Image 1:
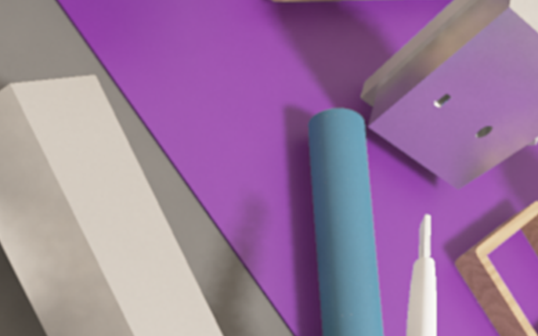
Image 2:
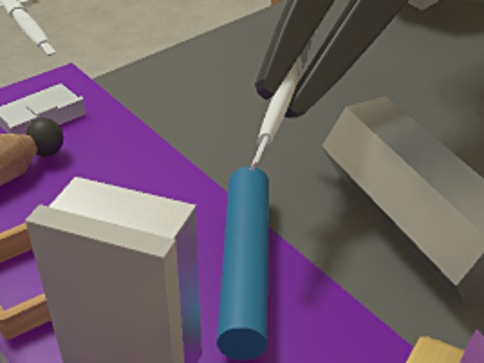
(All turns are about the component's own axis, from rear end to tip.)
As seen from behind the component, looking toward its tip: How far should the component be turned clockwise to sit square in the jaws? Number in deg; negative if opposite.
-16
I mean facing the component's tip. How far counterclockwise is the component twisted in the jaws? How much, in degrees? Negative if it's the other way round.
16
